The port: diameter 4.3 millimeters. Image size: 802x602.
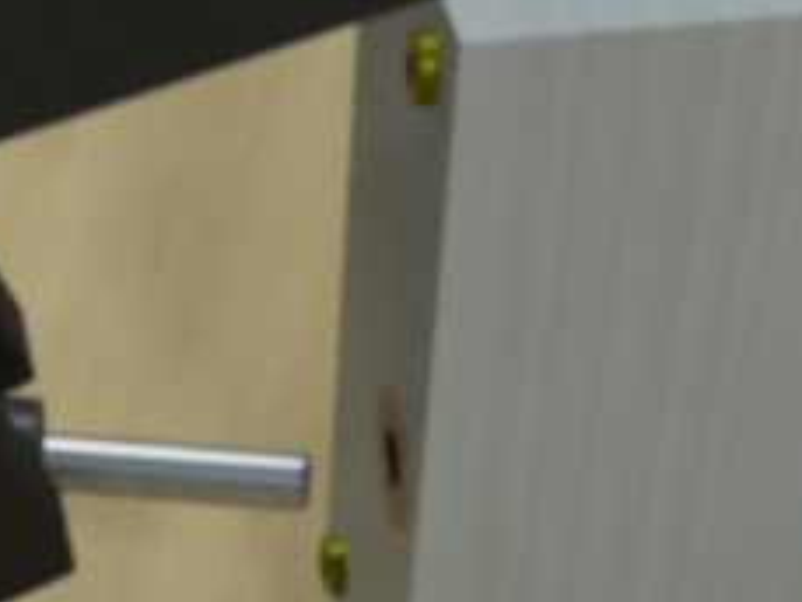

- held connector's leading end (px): (310, 483)
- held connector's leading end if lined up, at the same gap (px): (307, 466)
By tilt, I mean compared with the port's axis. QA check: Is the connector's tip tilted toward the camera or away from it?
The tip is tilted 11° toward the camera.
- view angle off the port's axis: 79°
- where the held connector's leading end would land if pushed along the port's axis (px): (396, 474)
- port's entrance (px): (393, 457)
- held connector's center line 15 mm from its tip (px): (82, 464)
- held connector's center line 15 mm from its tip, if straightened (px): (83, 506)
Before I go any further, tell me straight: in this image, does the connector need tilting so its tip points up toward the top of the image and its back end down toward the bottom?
Yes
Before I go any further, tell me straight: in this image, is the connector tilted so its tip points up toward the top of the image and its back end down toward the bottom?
No
